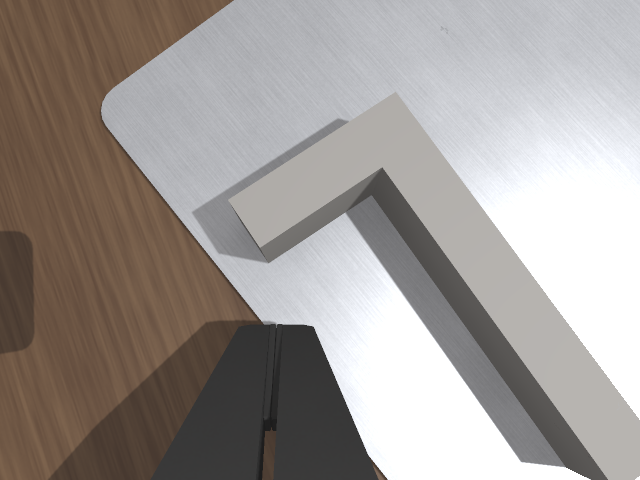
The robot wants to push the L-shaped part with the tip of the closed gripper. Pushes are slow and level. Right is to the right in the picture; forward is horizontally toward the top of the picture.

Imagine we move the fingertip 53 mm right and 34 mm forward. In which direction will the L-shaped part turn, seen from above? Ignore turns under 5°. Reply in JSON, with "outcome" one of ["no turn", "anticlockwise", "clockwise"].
{"outcome": "clockwise"}

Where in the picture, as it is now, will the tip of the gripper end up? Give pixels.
[465, 206]

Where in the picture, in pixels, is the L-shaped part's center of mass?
[438, 263]

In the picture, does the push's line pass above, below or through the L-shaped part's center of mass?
Above it
